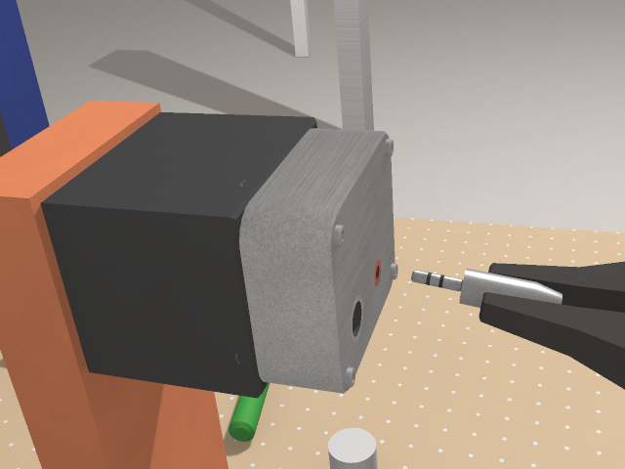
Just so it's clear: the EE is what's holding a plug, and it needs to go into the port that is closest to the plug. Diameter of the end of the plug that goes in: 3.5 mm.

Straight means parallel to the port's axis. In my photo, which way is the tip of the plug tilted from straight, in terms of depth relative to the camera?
Toward the camera
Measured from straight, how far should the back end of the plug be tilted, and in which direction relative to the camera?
4°, toward the camera
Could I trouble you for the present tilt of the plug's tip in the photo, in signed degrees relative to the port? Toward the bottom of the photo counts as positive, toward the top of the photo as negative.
-6°
